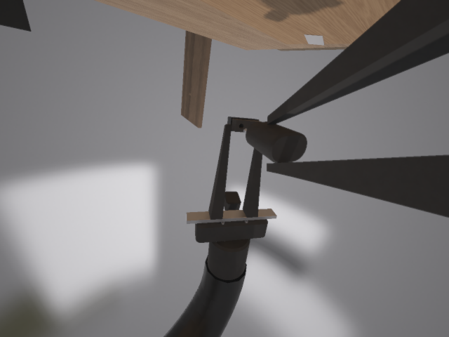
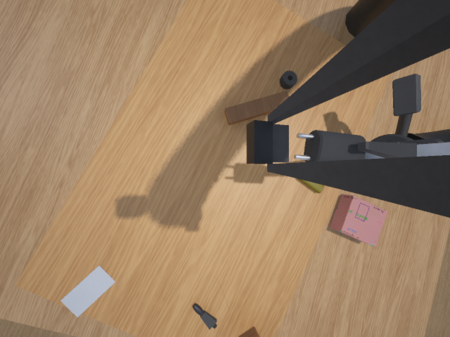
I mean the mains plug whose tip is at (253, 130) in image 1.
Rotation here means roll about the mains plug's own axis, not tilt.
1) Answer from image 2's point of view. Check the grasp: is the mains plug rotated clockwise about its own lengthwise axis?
Yes

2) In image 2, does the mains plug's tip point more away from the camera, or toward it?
Toward

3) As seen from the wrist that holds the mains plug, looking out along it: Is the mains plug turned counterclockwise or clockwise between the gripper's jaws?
Counterclockwise

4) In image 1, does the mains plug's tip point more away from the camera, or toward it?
Away
